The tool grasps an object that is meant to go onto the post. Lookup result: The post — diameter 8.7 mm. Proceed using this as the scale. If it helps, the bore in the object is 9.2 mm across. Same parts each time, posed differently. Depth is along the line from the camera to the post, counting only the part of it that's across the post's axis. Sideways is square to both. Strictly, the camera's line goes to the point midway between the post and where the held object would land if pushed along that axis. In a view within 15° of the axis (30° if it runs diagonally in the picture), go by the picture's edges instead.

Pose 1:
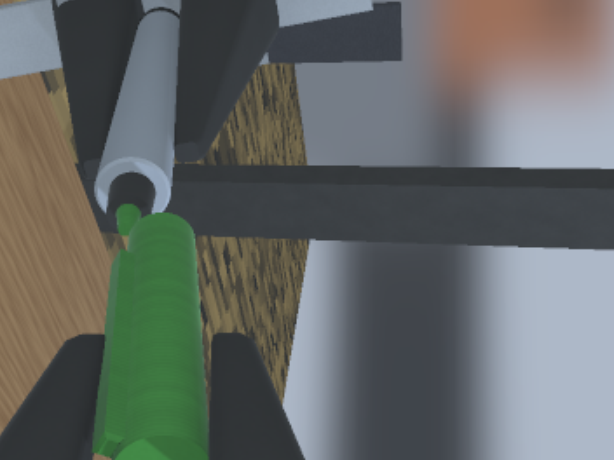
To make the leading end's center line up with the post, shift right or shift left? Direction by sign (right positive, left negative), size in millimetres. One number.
-6.3
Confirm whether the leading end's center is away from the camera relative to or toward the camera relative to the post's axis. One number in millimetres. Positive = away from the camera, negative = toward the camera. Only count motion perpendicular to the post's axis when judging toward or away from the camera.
0.9
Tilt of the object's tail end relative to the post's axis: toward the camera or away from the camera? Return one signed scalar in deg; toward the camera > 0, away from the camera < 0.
1.3
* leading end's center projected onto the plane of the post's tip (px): [161, 238]

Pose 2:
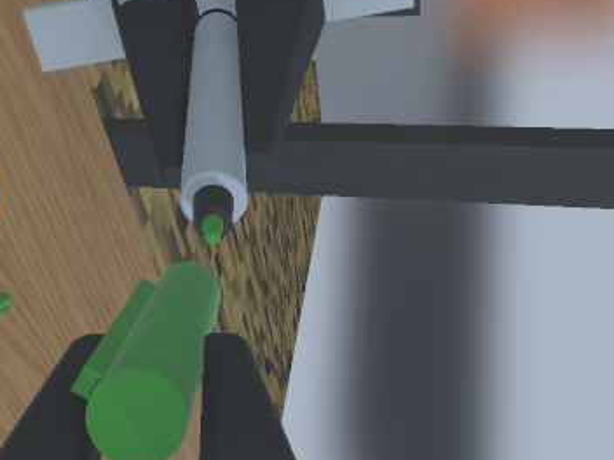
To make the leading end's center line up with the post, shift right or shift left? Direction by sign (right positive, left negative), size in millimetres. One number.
4.0
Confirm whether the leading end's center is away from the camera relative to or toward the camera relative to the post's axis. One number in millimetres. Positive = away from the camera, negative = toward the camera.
-0.7
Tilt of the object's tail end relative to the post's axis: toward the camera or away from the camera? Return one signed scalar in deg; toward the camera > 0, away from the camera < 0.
23.9
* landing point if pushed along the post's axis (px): [191, 235]

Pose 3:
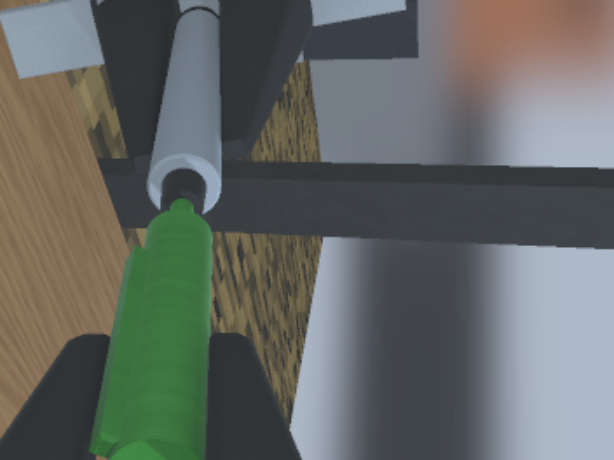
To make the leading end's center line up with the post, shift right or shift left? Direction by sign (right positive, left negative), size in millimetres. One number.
0.0
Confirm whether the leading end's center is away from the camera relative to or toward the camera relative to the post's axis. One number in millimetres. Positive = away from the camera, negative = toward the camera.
0.0
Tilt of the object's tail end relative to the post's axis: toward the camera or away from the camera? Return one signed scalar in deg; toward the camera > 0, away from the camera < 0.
0.0
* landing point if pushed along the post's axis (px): [180, 224]

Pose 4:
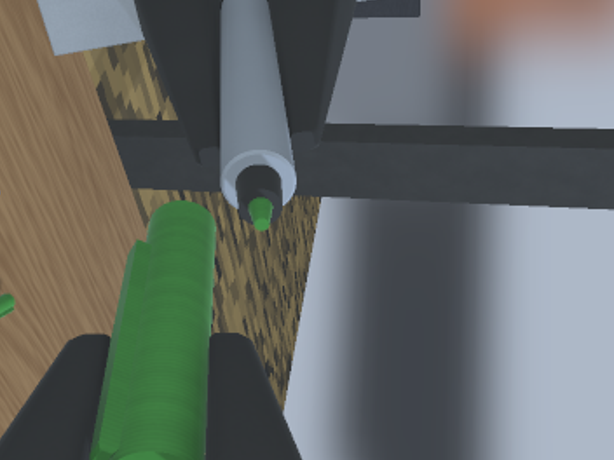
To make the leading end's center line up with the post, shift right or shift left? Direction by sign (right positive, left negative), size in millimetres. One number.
13.5
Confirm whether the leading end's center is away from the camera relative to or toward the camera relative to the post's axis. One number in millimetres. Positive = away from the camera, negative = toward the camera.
-0.2
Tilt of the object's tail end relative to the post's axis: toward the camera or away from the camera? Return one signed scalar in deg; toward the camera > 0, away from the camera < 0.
-1.0
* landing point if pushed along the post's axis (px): [182, 224]

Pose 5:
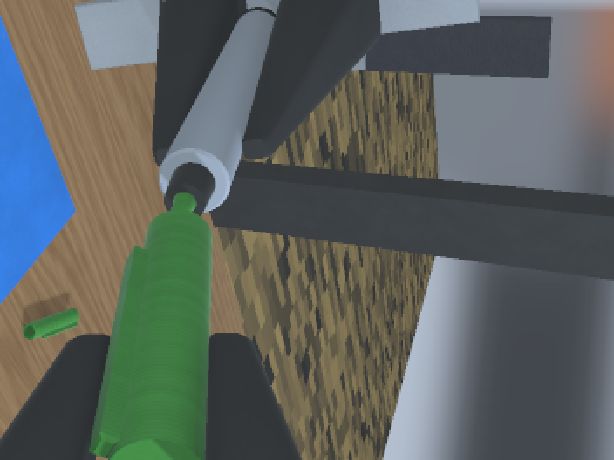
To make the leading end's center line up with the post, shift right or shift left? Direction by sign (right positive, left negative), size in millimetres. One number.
-1.5
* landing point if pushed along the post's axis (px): [186, 219]
